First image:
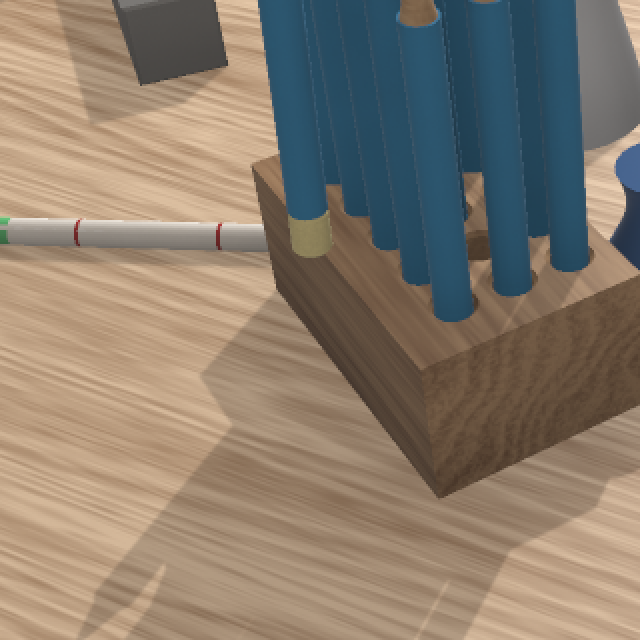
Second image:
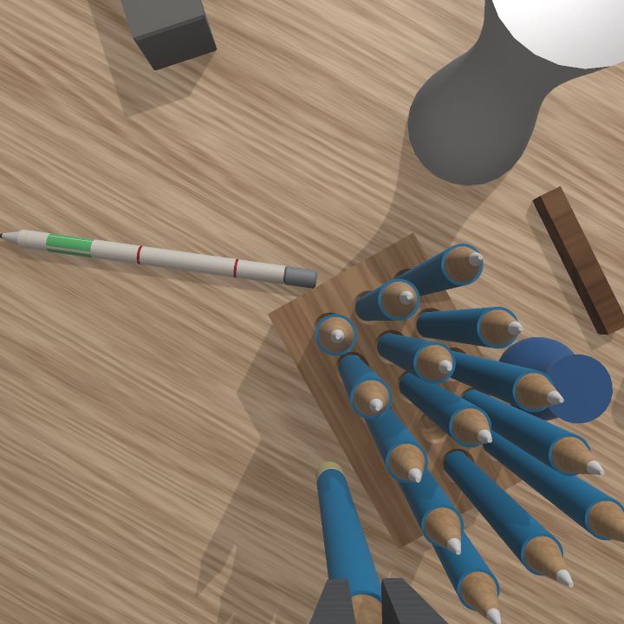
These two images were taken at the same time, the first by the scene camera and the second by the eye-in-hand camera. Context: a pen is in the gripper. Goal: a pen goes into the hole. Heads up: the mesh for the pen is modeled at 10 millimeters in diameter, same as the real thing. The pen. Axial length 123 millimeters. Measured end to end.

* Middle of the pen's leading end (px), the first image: (312, 248)
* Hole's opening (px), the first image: (479, 245)
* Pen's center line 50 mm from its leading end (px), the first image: (290, 77)
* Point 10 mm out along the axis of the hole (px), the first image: (476, 215)
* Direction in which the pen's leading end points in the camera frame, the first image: [-0.01, 0.78, 0.63]
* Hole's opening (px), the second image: (435, 426)
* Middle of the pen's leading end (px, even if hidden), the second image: (329, 475)
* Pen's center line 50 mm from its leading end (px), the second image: (339, 518)
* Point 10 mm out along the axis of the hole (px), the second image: (441, 431)
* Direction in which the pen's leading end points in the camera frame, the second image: [-0.02, 0.04, 1.00]
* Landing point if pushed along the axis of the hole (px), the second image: (329, 465)
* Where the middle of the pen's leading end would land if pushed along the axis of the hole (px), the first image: (320, 291)

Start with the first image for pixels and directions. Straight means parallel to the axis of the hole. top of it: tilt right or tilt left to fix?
left

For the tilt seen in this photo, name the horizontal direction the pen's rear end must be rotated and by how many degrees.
Left, 2°

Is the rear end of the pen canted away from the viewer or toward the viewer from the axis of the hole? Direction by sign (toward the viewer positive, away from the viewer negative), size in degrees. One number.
-1

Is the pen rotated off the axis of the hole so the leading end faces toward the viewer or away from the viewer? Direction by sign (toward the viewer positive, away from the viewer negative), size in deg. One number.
1

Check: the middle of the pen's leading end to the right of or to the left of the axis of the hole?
Left

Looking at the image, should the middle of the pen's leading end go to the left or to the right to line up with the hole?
Right

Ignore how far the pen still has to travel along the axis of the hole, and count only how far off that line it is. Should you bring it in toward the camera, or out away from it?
Out away from it

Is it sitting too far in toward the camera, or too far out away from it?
Too far in toward the camera

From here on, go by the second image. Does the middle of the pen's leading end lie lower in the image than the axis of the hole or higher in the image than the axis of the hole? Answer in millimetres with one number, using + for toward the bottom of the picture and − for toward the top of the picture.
15.0

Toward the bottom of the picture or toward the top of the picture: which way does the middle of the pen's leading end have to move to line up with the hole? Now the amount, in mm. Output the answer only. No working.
Up, 15.0 mm

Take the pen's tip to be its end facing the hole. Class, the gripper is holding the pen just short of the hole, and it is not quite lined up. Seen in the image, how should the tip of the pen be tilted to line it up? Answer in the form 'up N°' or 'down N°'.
up 2°

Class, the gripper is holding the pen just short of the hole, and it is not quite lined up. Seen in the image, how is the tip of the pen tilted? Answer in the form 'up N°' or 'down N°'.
down 2°
